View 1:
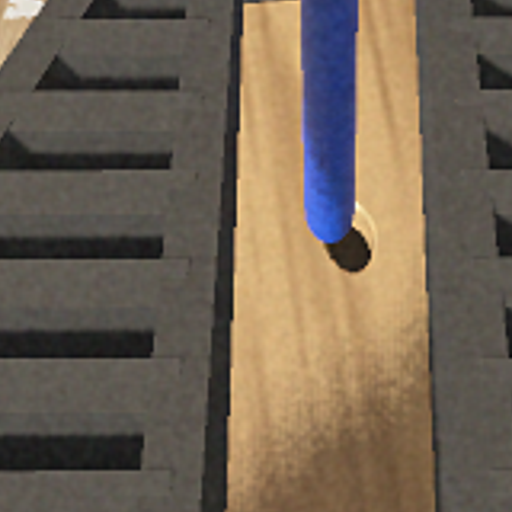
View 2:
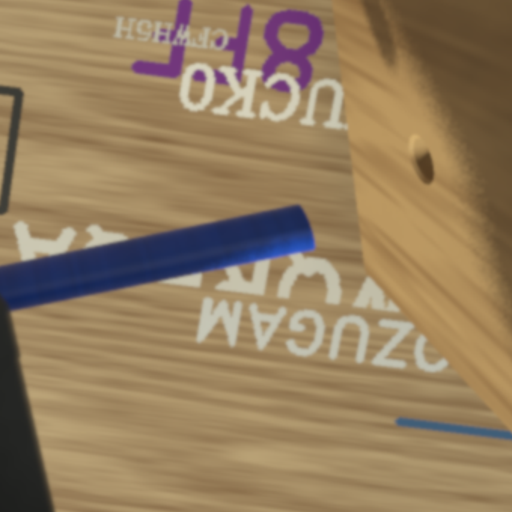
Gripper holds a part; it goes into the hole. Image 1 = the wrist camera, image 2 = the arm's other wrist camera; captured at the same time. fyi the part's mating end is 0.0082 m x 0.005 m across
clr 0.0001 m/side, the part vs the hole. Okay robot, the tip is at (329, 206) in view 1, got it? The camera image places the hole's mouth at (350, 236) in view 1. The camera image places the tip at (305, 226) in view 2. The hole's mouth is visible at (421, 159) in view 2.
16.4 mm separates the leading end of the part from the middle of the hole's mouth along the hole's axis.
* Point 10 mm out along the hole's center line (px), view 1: (354, 183)
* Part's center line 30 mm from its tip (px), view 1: (329, 10)
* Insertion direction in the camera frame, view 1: [-0.03, 0.71, 0.70]
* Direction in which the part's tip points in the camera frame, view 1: [0.01, 0.71, 0.71]
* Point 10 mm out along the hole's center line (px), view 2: (339, 173)
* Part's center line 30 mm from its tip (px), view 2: (60, 277)
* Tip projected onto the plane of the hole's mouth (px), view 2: (443, 203)
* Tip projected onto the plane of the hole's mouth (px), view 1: (323, 295)
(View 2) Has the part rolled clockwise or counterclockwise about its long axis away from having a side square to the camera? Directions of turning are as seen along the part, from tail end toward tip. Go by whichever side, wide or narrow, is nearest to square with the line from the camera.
Clockwise
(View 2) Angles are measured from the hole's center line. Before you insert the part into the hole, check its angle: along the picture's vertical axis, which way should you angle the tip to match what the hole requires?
Down
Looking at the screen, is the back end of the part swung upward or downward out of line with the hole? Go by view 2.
downward
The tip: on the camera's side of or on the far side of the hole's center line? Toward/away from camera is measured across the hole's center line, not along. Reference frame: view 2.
Camera's side
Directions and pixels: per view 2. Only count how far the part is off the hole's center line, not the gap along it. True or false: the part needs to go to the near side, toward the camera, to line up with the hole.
False
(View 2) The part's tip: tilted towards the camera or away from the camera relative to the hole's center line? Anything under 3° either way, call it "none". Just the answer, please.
none
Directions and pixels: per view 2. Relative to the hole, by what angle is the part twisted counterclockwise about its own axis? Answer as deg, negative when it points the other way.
-8
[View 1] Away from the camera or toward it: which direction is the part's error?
Toward the camera.
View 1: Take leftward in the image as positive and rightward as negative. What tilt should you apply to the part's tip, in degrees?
2°
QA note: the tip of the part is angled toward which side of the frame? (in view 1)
Right
